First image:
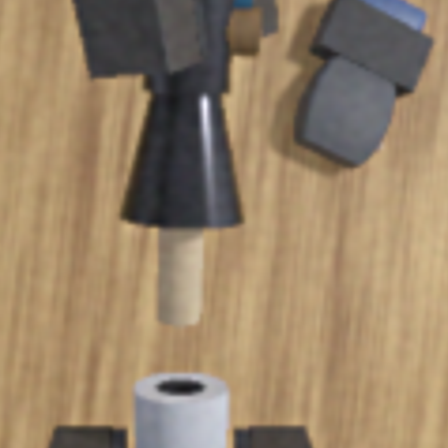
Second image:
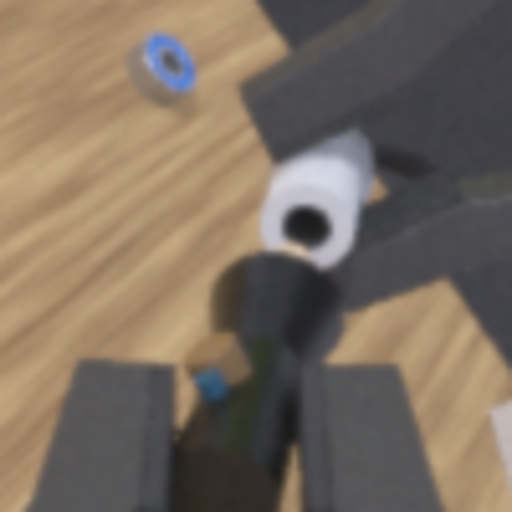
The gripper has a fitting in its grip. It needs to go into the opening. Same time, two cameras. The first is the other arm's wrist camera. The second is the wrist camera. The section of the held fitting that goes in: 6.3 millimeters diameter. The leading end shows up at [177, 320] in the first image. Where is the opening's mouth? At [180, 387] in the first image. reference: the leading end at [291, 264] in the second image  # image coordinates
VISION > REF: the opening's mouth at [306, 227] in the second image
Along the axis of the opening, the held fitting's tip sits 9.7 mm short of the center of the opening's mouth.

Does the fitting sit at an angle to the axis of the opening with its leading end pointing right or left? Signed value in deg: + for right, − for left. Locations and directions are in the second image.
1

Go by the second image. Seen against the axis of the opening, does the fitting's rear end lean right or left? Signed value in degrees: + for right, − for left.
-1

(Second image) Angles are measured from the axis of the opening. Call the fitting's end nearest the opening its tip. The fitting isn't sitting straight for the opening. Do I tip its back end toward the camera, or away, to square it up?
Away

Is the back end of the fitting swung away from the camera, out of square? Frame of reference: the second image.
No
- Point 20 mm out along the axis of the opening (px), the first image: [180, 251]
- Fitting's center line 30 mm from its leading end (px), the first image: [185, 106]
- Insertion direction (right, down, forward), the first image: [0.00, 0.97, 0.26]
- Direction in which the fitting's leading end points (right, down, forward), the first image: [-0.04, 0.96, 0.26]
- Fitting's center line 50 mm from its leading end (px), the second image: [228, 473]
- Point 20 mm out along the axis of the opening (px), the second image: [289, 294]
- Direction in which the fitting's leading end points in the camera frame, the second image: [0.18, -0.38, 0.91]
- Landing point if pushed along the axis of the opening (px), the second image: [299, 232]
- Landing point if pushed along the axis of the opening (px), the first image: [178, 384]
